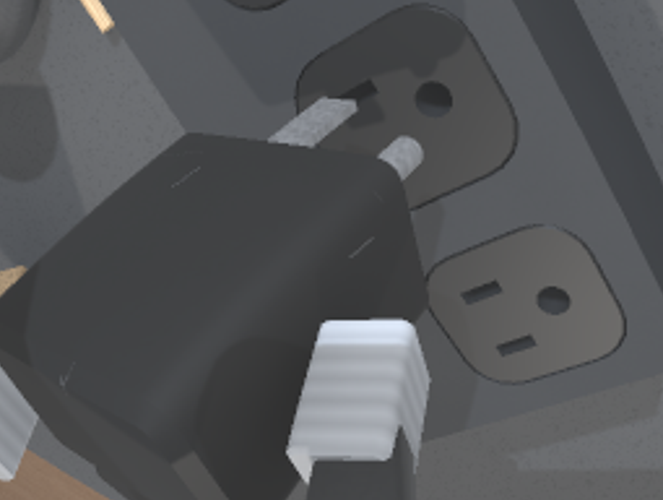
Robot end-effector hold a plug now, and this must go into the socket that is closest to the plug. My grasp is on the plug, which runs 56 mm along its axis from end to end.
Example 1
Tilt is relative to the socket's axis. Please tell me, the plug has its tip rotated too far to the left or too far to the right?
Too far to the right.
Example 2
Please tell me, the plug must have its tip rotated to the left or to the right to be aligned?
To the left.
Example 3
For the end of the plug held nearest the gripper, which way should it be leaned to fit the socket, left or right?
right
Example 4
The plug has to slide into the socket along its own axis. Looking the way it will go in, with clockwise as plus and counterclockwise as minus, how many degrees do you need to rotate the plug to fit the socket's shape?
-26°
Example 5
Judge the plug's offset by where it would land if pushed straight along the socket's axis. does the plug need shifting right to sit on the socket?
yes
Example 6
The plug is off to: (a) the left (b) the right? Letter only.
a
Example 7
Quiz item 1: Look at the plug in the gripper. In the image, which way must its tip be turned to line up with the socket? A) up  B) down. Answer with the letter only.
B
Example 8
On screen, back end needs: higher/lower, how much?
Higher, 7°
